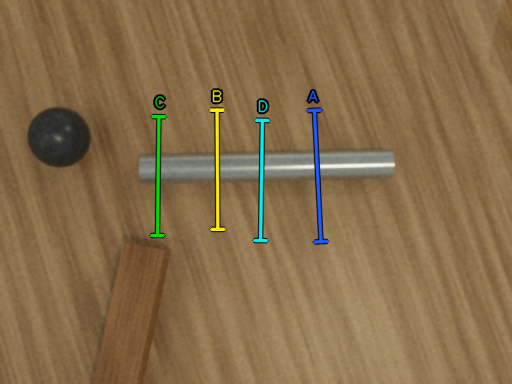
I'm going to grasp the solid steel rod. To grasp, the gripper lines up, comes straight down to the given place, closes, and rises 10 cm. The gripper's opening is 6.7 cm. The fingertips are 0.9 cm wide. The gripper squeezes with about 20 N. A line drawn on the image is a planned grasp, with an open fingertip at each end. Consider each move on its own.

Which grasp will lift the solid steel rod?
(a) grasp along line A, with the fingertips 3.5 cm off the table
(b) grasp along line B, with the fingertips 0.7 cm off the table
(b)

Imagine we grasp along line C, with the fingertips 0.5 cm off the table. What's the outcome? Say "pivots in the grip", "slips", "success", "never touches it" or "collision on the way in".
collision on the way in
